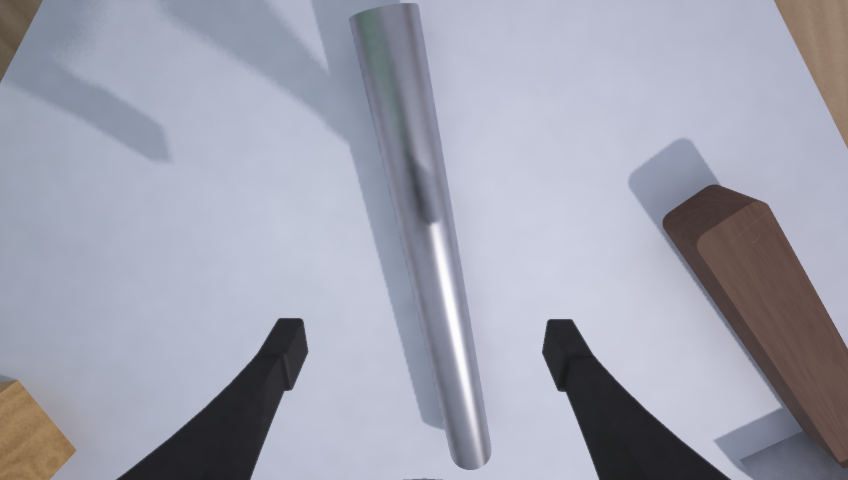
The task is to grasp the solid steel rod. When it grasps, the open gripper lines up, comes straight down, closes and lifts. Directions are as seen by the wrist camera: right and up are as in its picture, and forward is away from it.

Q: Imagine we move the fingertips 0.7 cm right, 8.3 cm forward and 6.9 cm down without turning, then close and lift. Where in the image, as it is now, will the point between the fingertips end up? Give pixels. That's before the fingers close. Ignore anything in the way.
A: (438, 428)

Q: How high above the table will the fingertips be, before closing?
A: 0.5 cm

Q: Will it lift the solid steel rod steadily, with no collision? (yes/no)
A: no

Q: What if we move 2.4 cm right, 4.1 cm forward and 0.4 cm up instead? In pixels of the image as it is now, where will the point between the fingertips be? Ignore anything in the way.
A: (484, 299)

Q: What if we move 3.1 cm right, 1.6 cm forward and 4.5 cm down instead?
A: (520, 461)

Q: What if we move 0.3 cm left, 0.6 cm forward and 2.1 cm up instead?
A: (413, 261)
